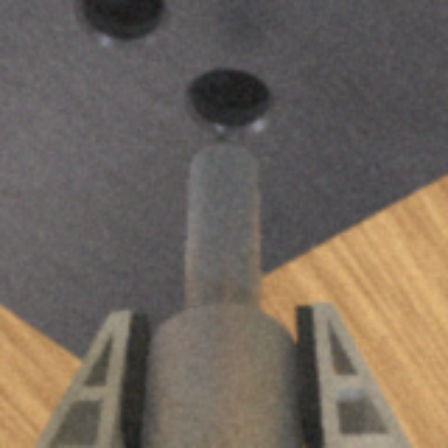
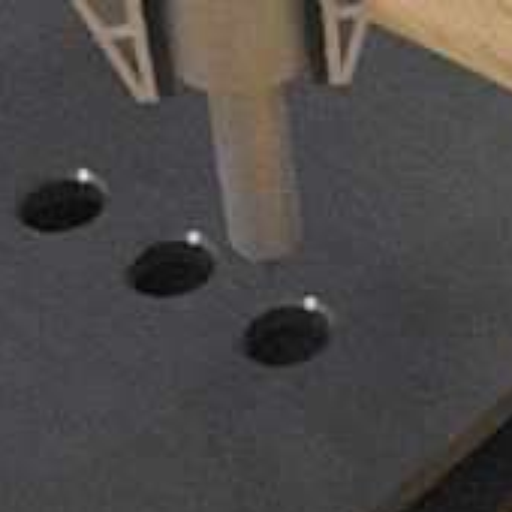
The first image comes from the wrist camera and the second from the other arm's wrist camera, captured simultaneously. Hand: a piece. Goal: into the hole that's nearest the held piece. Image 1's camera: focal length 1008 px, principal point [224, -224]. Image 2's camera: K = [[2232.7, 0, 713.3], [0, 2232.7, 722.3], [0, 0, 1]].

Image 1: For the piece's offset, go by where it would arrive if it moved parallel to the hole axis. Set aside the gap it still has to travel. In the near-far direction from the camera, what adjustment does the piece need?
Move it farther from the camera.
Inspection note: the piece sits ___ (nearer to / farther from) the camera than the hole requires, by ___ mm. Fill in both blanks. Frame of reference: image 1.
Nearer to, 2.2 mm
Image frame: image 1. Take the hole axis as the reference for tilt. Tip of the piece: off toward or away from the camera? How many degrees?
Away, 3°
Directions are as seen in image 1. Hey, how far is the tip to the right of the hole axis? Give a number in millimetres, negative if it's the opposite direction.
-0.4
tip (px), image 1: [223, 138]
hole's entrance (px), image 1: [229, 103]
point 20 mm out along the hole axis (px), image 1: [220, 205]
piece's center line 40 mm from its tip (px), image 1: [222, 390]
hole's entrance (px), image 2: [285, 330]
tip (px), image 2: [271, 271]
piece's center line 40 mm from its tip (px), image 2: [234, 24]
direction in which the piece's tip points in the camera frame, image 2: [-0.03, 0.65, 0.76]
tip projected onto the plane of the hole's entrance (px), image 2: [283, 320]
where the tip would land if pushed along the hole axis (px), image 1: [228, 93]
